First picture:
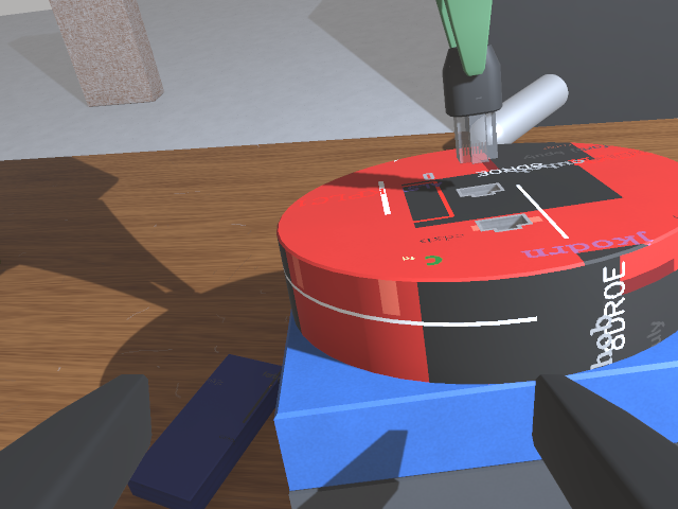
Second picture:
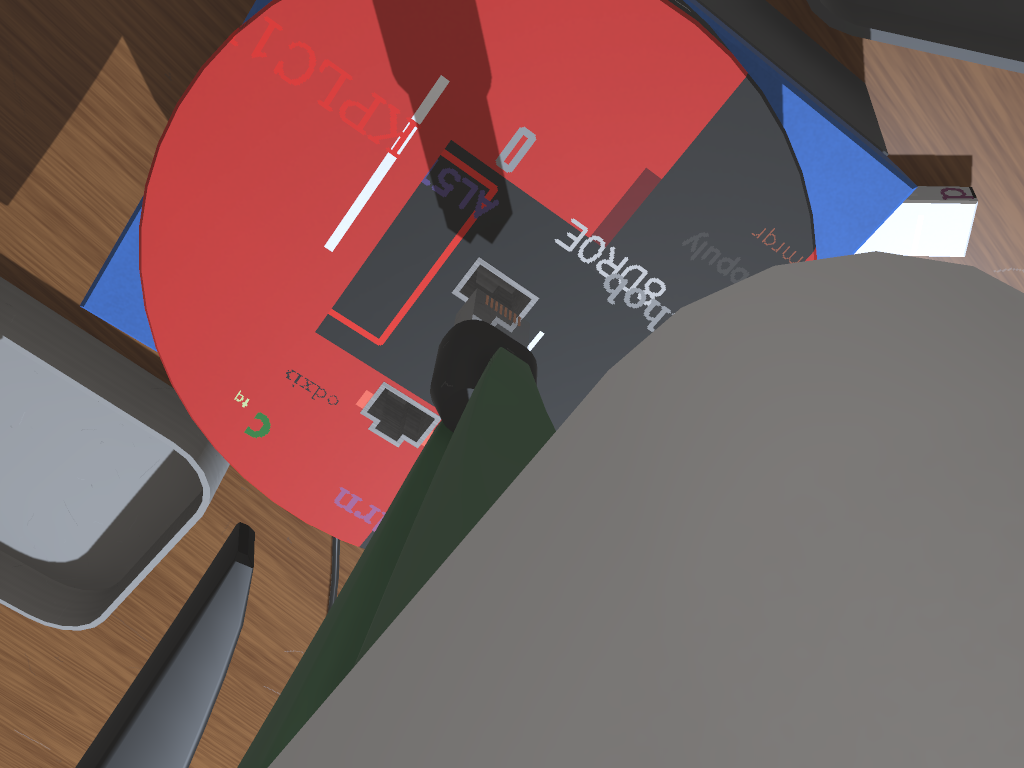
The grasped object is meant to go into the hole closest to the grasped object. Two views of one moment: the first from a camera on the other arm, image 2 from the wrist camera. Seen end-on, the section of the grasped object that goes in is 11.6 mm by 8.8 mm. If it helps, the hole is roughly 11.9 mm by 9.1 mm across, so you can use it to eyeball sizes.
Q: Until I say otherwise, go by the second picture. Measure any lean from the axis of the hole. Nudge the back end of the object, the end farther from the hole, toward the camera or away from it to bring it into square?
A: Toward the camera
